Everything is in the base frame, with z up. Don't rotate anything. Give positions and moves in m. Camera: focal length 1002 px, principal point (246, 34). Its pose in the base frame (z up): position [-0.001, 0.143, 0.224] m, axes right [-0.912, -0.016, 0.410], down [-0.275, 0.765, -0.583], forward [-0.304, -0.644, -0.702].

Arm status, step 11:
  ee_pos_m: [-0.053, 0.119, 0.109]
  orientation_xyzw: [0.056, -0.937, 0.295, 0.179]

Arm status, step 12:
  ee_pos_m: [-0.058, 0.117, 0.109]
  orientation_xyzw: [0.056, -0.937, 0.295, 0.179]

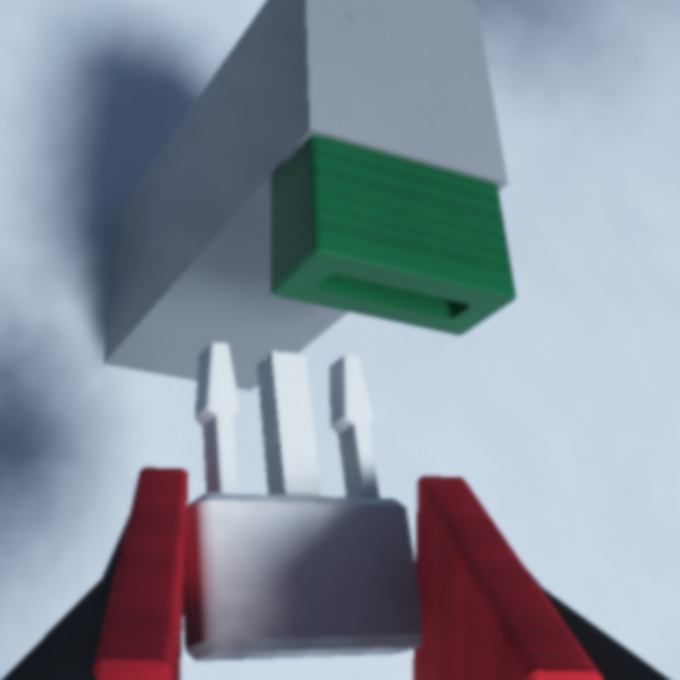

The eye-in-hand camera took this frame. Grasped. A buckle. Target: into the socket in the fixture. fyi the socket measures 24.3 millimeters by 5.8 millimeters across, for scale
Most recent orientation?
[0.056, -0.937, 0.295, 0.179]
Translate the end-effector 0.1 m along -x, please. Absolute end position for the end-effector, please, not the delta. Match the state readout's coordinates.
[-0.158, 0.117, 0.109]
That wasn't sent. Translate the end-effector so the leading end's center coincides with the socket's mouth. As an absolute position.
[-0.081, 0.101, 0.101]
